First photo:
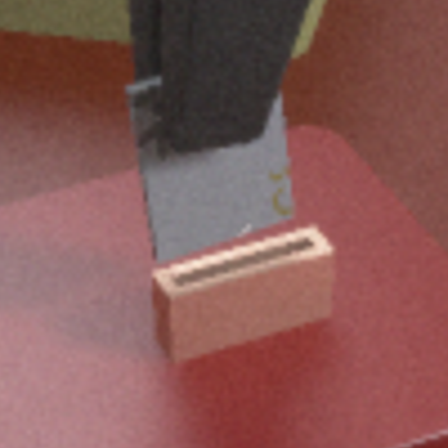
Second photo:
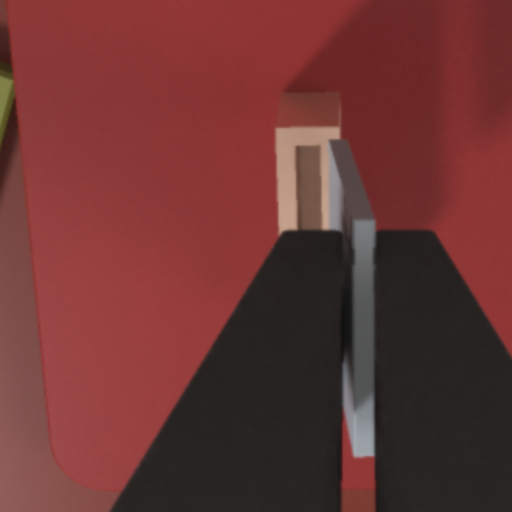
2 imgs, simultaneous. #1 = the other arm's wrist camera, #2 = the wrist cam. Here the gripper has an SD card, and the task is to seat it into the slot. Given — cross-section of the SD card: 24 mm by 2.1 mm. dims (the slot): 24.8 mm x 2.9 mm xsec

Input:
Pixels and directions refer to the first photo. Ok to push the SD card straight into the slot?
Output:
Not yet. Swing the SD card's back end 6° right and 3° to the near side, pivoting on its leading end. Shift the SD card 3.2 mm right and 2.2 mm to the near side. Then push it straight in.
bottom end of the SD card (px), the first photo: (224, 238)
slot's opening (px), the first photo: (244, 261)
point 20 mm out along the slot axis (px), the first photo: (244, 160)
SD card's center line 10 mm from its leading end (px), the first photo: (217, 186)
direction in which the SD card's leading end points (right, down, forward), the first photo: [0.17, 0.72, 0.68]
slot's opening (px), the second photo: (310, 246)
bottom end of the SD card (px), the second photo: (338, 240)
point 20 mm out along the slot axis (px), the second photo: (304, 318)
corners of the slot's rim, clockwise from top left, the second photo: (294, 145), (320, 145), (324, 342), (300, 342)
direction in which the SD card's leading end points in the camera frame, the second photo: [-0.09, -0.31, 0.95]
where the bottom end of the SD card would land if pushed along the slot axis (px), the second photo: (338, 231)
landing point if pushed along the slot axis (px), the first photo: (224, 253)
